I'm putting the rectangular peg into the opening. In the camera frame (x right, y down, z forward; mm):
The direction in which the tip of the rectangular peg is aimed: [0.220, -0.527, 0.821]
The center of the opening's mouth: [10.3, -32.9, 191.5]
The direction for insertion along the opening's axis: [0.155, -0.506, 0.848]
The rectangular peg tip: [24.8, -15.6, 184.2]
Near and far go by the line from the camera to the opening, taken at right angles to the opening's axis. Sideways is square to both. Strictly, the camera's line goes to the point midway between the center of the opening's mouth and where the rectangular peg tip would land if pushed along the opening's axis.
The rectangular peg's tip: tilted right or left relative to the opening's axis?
right
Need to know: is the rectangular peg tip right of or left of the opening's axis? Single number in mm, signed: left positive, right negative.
-18.0
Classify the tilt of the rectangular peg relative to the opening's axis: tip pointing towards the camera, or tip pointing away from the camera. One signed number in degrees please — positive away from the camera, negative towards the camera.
-2
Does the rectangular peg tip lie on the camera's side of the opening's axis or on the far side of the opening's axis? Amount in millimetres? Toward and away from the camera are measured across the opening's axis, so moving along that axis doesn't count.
9.0 mm to the far side
